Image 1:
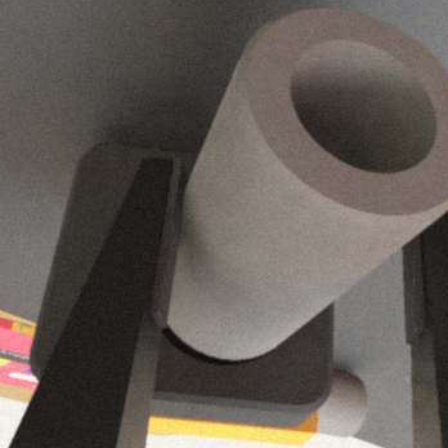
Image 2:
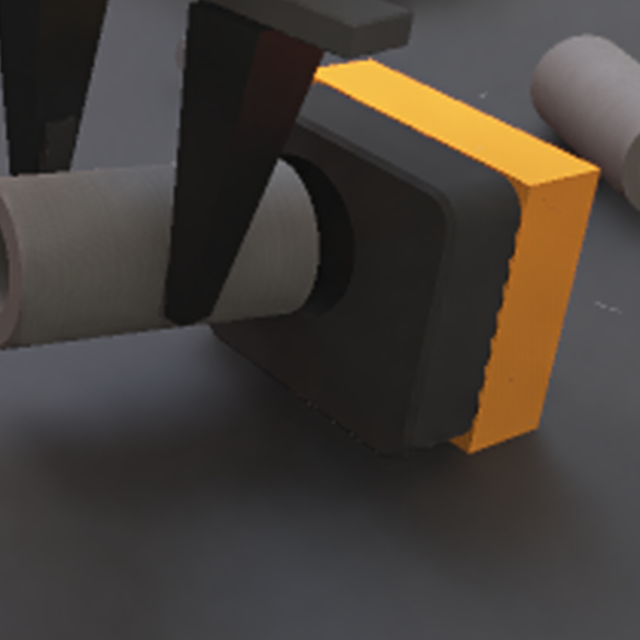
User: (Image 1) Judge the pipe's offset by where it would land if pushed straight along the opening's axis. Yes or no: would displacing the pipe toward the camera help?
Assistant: No
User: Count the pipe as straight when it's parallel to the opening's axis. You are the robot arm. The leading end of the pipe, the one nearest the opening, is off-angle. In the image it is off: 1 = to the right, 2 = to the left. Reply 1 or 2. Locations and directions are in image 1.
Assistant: 2
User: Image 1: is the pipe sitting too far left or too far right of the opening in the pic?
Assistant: too far right
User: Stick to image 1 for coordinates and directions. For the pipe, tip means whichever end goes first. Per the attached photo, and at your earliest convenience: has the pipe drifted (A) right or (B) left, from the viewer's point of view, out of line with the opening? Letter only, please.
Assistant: A
